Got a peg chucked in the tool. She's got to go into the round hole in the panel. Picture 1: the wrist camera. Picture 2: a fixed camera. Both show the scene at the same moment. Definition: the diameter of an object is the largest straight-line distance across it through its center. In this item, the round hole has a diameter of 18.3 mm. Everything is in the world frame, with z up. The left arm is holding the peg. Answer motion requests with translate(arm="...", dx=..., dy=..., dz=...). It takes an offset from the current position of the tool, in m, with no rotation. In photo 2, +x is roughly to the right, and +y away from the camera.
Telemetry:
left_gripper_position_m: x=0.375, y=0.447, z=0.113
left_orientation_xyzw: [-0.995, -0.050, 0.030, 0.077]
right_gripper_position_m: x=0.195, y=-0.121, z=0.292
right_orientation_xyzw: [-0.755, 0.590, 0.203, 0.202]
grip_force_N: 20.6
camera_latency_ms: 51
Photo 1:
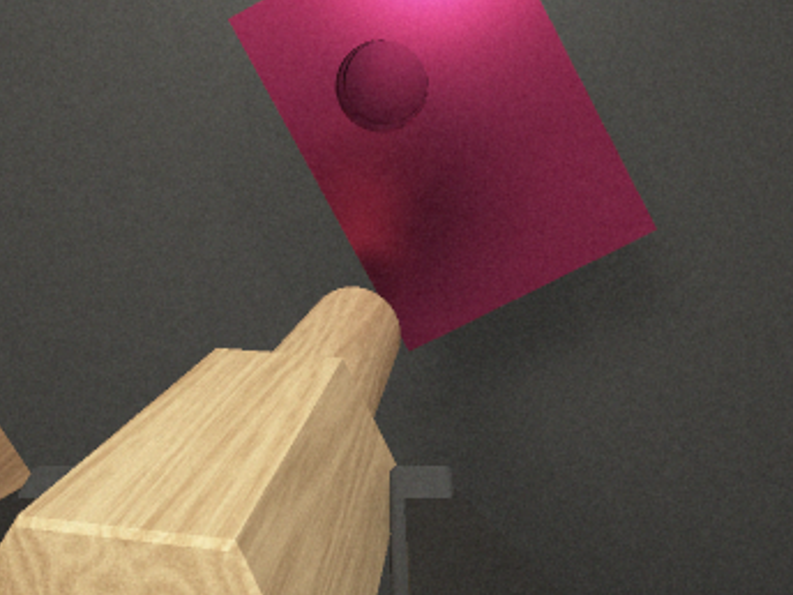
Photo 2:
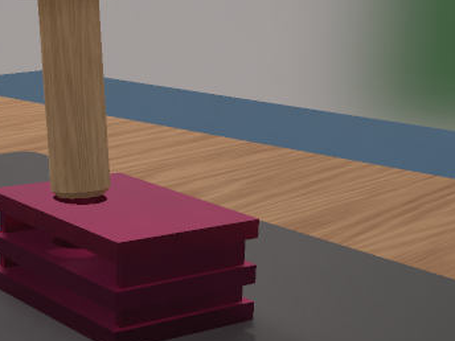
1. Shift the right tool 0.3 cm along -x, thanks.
translate(arm="right", dx=-0.003, dy=0.000, dz=0.000)
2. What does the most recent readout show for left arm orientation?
[-0.995, -0.050, 0.030, 0.077]
